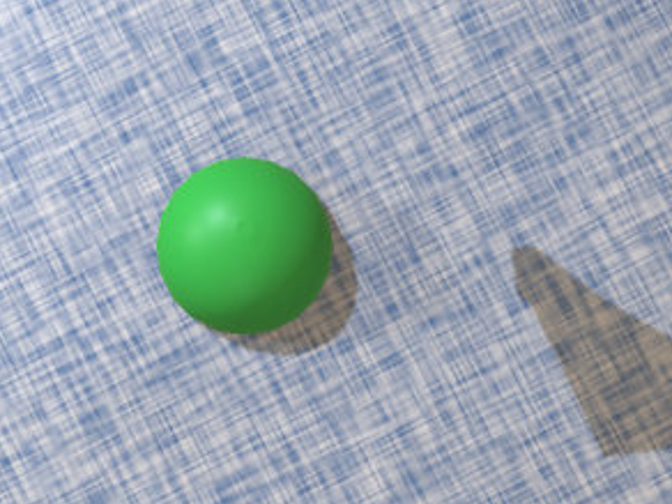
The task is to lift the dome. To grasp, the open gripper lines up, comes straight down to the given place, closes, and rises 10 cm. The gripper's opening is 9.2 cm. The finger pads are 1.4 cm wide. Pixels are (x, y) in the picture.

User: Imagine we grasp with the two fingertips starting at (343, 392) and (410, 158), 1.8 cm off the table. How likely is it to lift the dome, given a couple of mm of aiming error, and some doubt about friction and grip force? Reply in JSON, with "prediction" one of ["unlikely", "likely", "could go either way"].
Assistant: {"prediction": "unlikely"}
